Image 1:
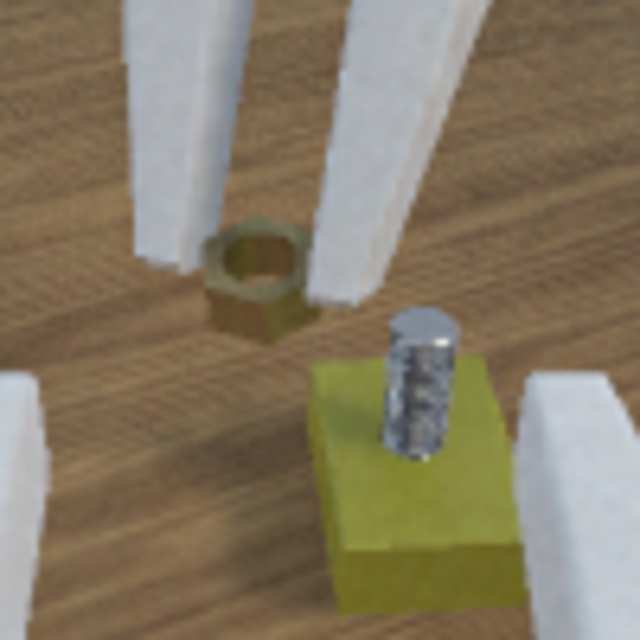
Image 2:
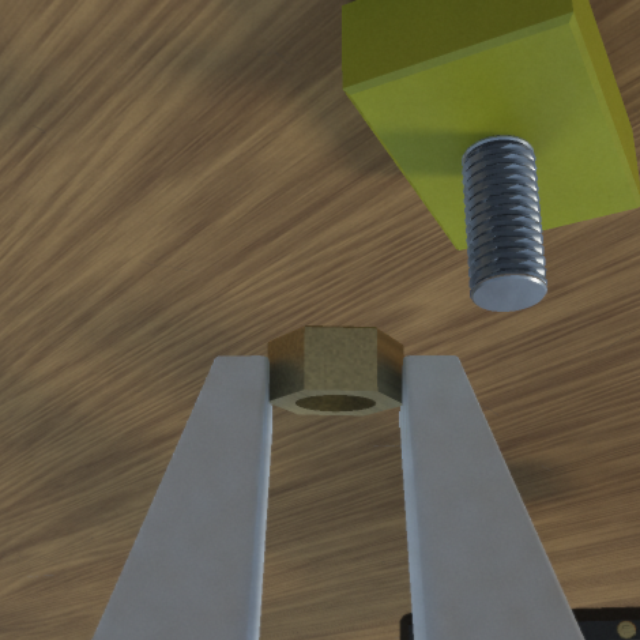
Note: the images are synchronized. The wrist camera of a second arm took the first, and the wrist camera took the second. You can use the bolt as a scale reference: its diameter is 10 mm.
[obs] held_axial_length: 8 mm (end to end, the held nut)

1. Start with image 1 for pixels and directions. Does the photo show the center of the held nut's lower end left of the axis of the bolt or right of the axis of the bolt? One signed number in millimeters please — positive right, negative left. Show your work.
Leading end at x=263, y=301, bolt at x=424, y=325
Gap along the axis ≈ 3.1 mm
Pushed straight on, it lands at x=263, y=318
Its miss has a component of 161.8 px left
Scale that way ≈ 6.93 px/mm
Offset = 161.8 / 6.93 = 23.3 mm
Final answer: -23.3
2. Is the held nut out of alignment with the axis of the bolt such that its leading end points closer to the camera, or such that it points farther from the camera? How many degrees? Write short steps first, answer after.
Leading end at x=263, y=301
10 mm back along its center line: x=259, y=250
If it were straight, that would be at x=264, y=242
The difference has a component of 6.7 px closer to the camera
At about 3.94 px/mm, that's 6.7 / 3.94 = 1.7 mm
Its rear end leans asin(1.7 / 10) = 10° that way, so its leading end points farther from the camera
Final answer: 10° farther
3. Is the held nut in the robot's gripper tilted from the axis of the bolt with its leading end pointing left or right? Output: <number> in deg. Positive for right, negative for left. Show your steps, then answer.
Leading end at x=263, y=301
10 mm back along its center line: x=259, y=250
If it were straight, that would be at x=264, y=242
The difference has a component of 3.8 px left
At about 7.19 px/mm, that's 3.8 / 7.19 = 0.5 mm
Its rear end leans asin(0.5 / 10) = 3° that way, so its leading end points right
Final answer: 3
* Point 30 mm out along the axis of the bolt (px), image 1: x=441, y=143
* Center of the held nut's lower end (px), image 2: x=335, y=342
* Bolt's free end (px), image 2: x=508, y=295
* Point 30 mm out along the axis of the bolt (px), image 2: x=526, y=522
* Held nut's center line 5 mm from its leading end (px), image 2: x=335, y=378
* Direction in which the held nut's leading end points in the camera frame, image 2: [0.02, -0.97, 0.22]
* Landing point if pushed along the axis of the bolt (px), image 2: x=335, y=322
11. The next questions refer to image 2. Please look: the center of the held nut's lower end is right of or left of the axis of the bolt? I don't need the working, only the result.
Left
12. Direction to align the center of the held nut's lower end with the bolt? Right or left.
Right
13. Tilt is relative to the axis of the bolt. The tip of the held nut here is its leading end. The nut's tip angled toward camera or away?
toward
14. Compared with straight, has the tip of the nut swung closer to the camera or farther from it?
closer
